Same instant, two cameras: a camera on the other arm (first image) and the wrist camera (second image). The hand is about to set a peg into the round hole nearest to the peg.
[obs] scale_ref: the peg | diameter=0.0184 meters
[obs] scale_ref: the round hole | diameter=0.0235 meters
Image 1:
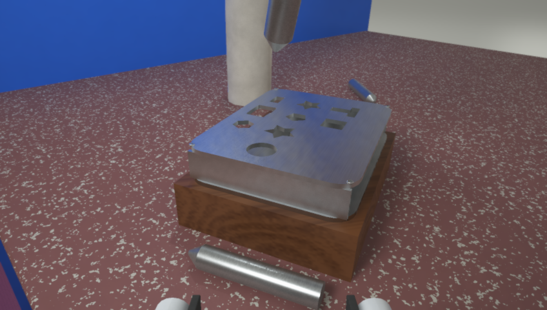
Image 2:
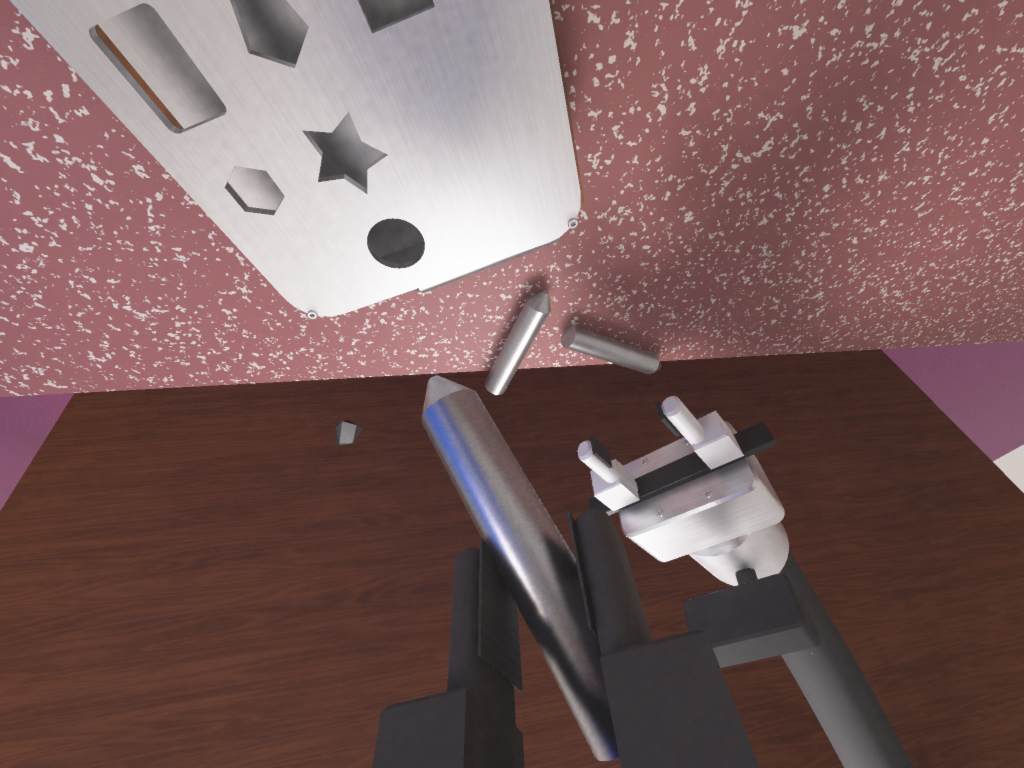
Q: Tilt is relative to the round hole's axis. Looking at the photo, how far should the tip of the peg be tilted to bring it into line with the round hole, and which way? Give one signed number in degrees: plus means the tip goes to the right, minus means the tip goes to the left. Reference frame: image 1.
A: 7.6°

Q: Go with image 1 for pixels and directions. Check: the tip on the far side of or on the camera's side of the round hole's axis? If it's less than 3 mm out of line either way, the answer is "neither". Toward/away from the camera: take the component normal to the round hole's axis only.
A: camera's side

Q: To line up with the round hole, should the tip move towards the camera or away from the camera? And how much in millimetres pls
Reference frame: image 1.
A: away, 8 mm

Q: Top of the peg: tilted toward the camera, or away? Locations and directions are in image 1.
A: Toward

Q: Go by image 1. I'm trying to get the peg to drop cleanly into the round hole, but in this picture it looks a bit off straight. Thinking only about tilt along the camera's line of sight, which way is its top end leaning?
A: Toward the camera
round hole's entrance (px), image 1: [261, 149]
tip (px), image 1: [275, 50]
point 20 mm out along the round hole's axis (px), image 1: [261, 125]
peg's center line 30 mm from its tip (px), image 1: [283, 6]
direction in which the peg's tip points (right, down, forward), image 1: [-0.16, 0.62, 0.77]
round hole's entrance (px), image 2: [396, 244]
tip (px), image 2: [433, 379]
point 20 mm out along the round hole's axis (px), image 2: [395, 273]
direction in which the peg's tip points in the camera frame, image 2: [-0.50, -0.78, 0.37]
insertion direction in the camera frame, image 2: [-0.16, -0.76, 0.63]
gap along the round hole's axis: 76 mm
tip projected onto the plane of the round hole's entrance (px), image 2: [425, 243]
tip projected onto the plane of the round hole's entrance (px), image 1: [273, 154]
